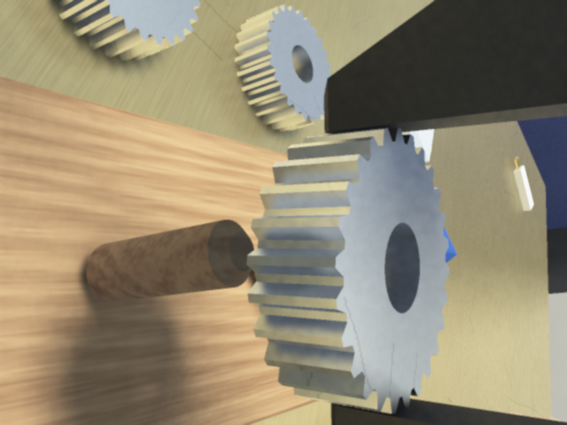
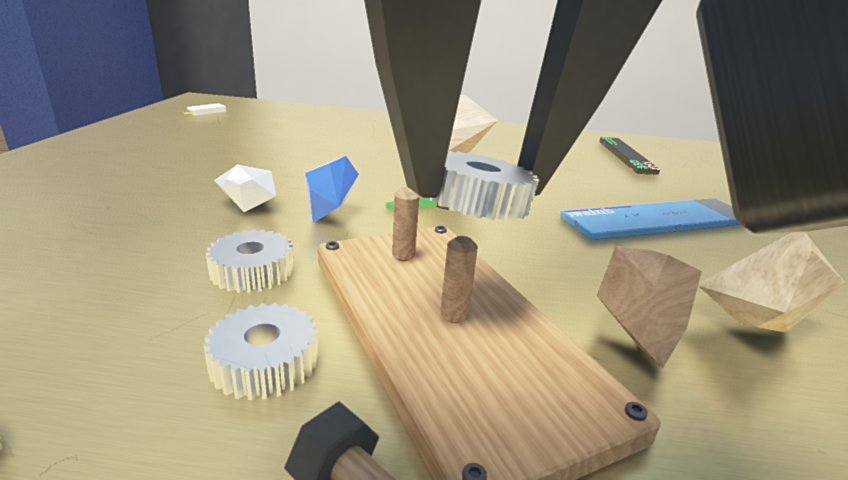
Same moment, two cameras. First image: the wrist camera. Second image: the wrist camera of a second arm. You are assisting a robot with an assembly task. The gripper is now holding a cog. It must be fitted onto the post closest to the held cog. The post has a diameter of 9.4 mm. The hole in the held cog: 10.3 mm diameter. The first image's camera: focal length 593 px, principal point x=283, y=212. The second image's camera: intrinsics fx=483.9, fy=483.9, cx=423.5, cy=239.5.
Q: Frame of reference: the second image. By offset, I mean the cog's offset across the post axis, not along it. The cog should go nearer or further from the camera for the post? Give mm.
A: Nearer, 2.4 mm.
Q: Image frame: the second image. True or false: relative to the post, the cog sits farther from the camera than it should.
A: True
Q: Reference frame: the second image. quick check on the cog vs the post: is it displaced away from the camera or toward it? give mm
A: away from the camera, 2.4 mm
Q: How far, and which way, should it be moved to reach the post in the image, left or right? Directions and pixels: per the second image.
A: 2.3 mm left
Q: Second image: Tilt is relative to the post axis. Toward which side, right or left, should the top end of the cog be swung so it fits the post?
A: left
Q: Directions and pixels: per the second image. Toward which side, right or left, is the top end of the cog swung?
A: right
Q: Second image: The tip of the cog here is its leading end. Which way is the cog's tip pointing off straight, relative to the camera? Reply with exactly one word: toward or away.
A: toward
